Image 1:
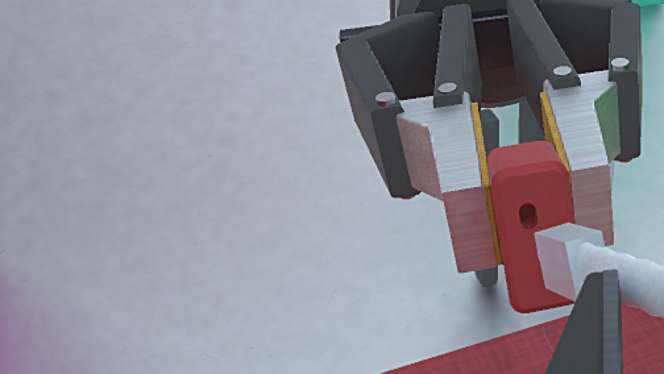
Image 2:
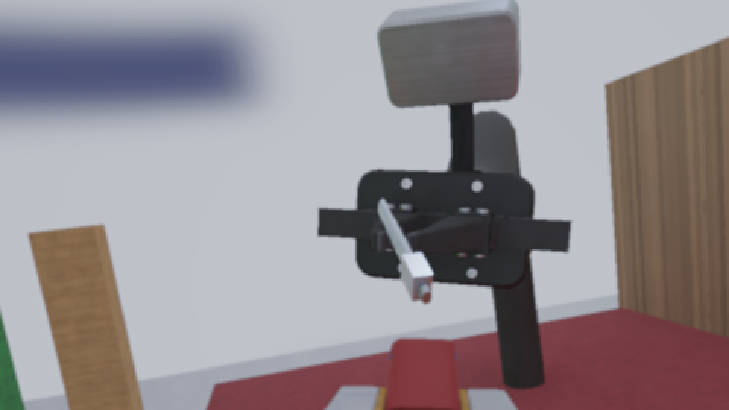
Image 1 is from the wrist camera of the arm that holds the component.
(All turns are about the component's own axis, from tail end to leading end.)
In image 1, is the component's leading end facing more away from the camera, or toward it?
away
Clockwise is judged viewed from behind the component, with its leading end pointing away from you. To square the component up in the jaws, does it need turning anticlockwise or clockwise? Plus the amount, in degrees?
clockwise, 7.7°
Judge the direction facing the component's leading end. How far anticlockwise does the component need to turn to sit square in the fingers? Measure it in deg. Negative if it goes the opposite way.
+7.7
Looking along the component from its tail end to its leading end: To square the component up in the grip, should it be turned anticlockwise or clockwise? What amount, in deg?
clockwise, 7.7°
